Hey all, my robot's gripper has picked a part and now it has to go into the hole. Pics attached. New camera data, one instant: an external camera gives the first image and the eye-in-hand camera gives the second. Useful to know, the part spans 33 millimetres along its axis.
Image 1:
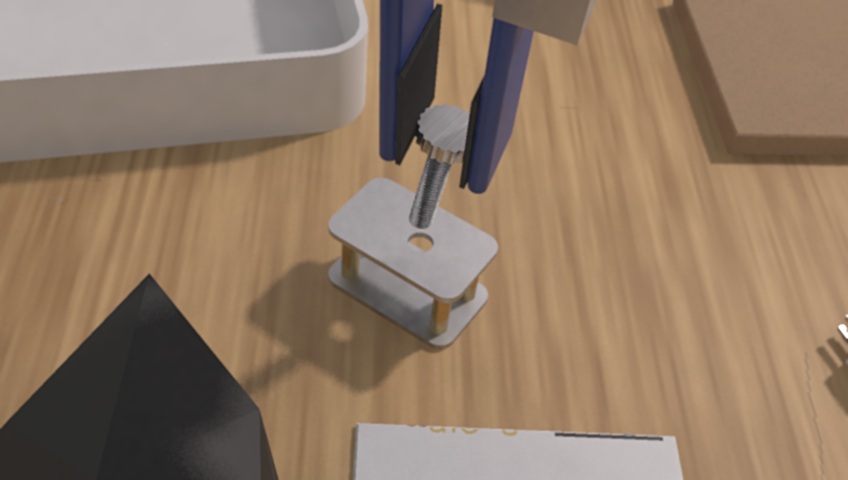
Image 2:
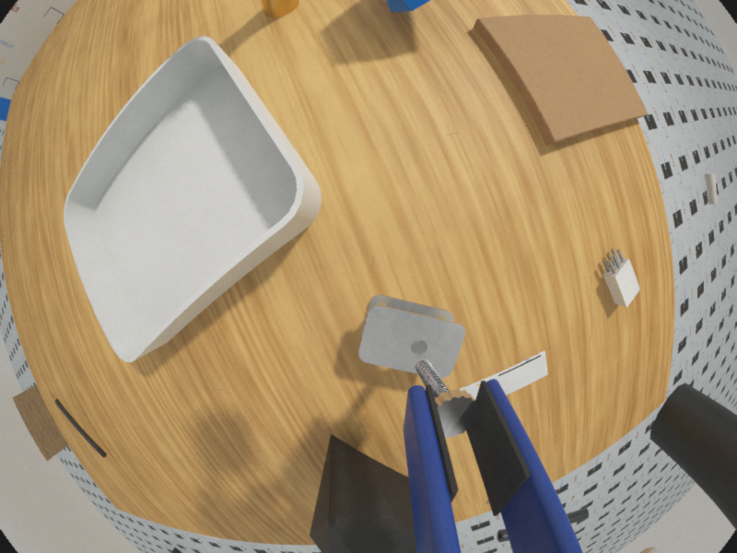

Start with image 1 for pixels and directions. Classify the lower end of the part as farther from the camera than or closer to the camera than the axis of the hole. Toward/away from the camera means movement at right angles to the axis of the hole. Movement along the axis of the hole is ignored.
Closer
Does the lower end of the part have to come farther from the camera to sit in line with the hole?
Yes
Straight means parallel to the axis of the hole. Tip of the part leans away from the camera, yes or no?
Yes
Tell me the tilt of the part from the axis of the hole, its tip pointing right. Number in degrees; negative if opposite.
-7
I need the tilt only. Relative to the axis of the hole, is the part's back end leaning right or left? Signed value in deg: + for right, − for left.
7
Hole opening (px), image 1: (420, 242)
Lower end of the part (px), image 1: (420, 220)
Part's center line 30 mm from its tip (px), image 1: (446, 137)
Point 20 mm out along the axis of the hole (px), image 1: (426, 188)
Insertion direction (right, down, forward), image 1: [-0.08, 0.65, 0.76]
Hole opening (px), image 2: (419, 347)
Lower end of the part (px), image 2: (422, 365)
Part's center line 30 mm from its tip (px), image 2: (450, 411)
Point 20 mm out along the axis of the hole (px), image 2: (426, 370)
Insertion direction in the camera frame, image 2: [0.04, -0.14, 0.99]
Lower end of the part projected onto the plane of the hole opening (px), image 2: (418, 353)
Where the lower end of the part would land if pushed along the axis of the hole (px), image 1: (417, 249)
